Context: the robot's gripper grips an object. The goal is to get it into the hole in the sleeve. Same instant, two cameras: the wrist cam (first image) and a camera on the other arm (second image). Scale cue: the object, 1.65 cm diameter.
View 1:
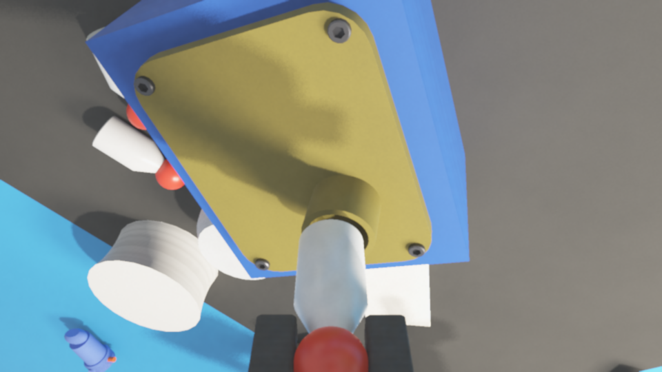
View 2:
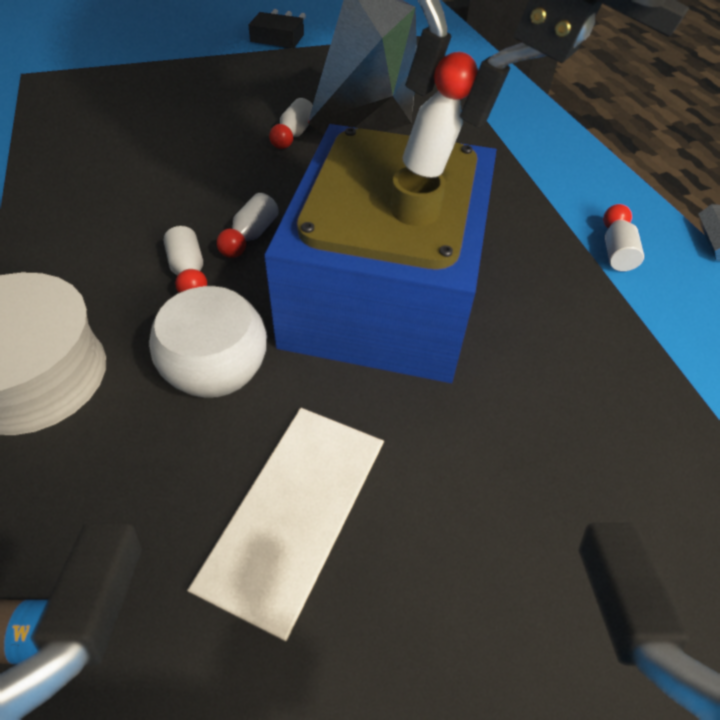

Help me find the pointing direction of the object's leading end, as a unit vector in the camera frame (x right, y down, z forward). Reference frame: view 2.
[-0.24, 0.60, 0.76]

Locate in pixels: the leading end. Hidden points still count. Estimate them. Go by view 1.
(331, 242)

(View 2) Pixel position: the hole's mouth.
(419, 180)

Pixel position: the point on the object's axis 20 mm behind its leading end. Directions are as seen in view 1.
(331, 304)

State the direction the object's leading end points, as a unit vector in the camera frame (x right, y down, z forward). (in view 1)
[0.00, -0.58, 0.82]

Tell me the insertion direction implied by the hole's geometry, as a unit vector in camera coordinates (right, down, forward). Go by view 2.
[-0.03, 0.62, 0.78]

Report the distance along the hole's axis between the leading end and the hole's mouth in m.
0.0052 m

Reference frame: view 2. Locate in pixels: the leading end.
(422, 164)

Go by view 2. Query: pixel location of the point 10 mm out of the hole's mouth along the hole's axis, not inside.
(422, 157)

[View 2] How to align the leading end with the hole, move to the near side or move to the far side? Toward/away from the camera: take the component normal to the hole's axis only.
Near side

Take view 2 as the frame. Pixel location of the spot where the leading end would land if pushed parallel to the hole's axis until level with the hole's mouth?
(421, 176)

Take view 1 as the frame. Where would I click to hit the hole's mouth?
(337, 236)

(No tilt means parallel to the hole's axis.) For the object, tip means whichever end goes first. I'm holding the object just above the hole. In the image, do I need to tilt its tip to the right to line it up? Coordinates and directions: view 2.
Yes

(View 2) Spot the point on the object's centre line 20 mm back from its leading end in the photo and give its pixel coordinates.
(440, 117)

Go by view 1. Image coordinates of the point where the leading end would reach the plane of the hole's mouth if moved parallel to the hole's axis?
(334, 228)

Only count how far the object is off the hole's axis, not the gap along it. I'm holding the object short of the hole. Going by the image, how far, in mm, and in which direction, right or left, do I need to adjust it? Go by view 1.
1.4 mm, right

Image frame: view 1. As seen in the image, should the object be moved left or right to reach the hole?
Right
